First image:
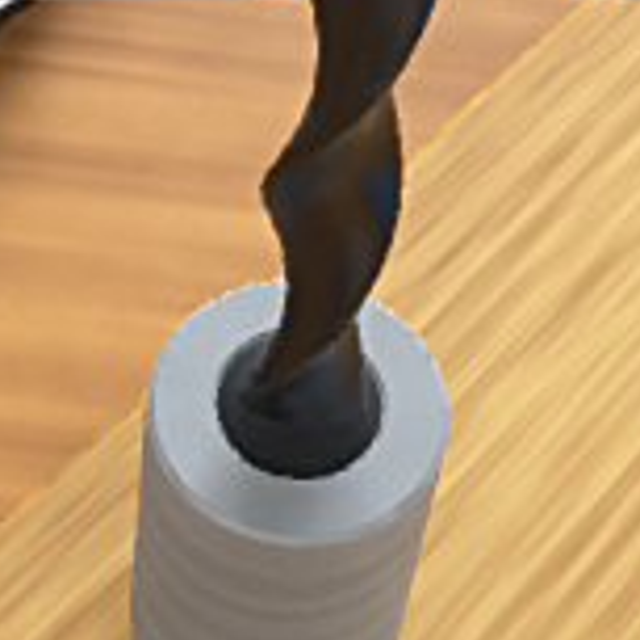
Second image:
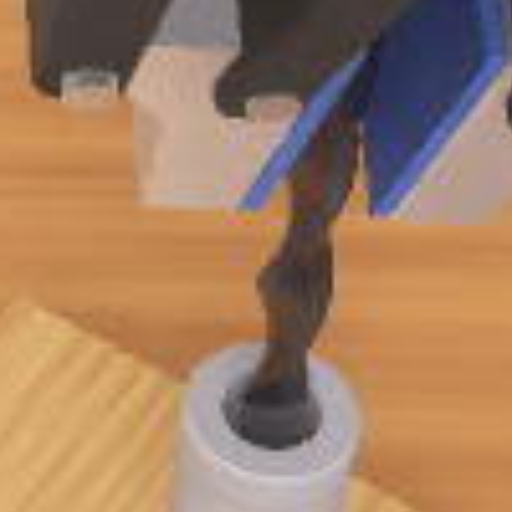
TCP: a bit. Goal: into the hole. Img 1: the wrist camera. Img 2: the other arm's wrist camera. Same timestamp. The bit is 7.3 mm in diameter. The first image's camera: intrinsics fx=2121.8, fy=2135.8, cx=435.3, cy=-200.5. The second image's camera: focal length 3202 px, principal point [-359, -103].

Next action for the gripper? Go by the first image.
It's lined up and straight, so push it straight in.
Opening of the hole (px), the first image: [299, 401]
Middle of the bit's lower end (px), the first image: [299, 399]
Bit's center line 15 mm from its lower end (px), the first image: [324, 232]
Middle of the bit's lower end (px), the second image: [273, 395]
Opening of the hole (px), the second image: [271, 408]
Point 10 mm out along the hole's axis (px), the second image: [283, 345]
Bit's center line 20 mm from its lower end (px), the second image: [298, 264]
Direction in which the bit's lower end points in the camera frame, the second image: [0.02, 0.72, 0.69]
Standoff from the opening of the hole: 1.2 mm
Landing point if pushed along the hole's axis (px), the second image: [271, 403]
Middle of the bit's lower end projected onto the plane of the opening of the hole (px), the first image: [297, 412]
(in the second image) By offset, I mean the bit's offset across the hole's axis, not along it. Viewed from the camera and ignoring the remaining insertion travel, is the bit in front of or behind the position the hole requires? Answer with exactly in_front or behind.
behind
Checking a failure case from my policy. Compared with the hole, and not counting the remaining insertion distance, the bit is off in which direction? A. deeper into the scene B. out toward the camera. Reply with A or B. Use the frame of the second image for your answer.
A
